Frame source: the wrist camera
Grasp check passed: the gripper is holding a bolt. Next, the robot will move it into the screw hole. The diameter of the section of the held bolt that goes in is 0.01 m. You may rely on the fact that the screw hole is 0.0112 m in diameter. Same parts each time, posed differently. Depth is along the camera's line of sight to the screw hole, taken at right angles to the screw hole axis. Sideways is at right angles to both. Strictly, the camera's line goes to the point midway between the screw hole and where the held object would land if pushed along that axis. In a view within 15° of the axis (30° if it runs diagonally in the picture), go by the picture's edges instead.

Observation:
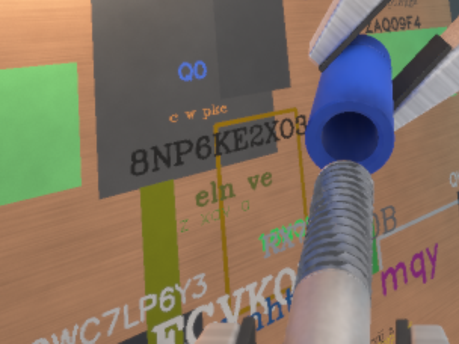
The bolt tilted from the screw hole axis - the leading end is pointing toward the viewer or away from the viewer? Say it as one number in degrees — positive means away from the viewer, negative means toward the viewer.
0

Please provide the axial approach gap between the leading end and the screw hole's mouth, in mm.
13.5 mm

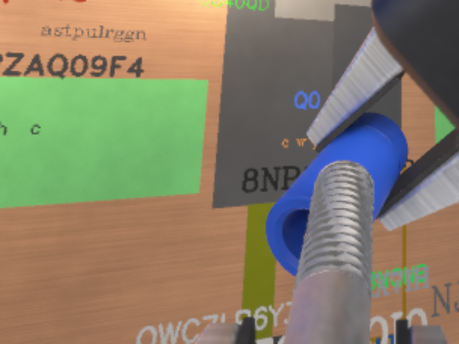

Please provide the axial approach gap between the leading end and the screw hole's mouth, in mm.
1.6 mm

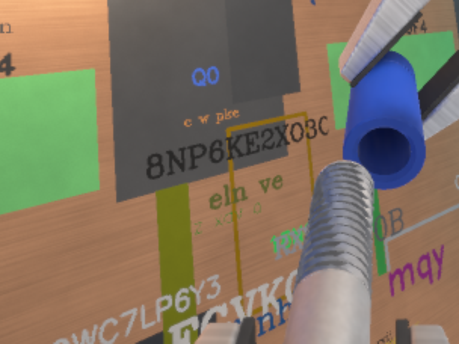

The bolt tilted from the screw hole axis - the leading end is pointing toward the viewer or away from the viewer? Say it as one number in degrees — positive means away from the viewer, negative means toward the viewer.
0

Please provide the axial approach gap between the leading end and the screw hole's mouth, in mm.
19.5 mm

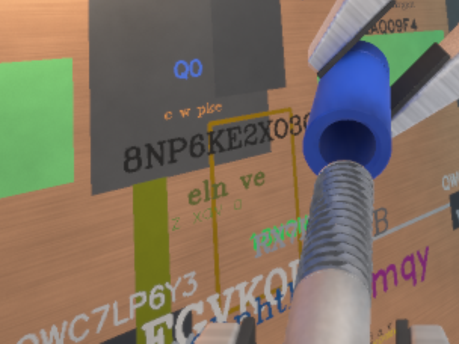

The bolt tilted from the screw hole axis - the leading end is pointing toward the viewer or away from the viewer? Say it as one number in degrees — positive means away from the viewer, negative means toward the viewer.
0

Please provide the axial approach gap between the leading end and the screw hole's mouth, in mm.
13.5 mm

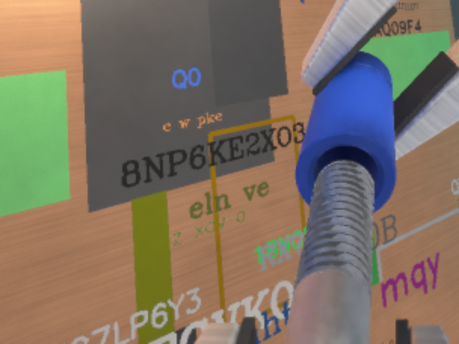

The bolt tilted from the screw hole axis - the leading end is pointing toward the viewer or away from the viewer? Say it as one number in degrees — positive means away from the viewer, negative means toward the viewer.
0

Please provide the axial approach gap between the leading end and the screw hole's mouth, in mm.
2.0 mm

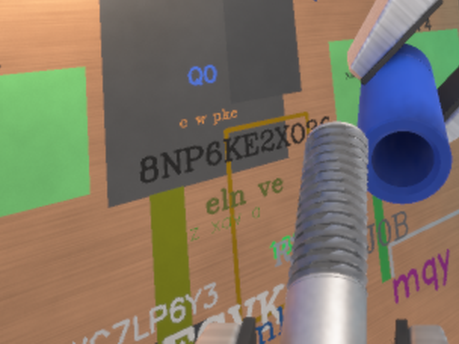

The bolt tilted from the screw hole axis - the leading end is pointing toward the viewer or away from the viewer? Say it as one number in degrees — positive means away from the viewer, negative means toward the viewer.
-19

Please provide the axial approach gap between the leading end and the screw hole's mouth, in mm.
7.1 mm

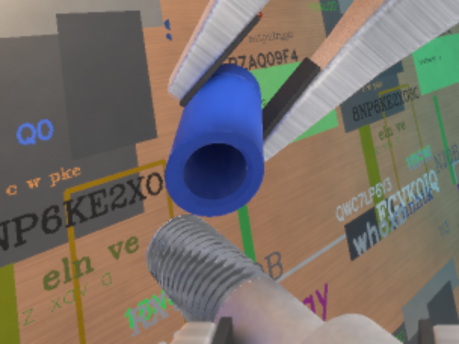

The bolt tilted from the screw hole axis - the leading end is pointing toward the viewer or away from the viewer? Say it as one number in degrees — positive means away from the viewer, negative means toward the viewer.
14

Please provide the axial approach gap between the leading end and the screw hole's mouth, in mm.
14.4 mm

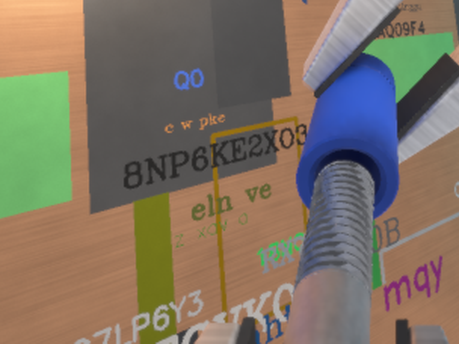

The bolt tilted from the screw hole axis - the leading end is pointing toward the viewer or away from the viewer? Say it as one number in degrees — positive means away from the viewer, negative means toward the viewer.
0

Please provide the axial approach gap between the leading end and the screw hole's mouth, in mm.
0.2 mm
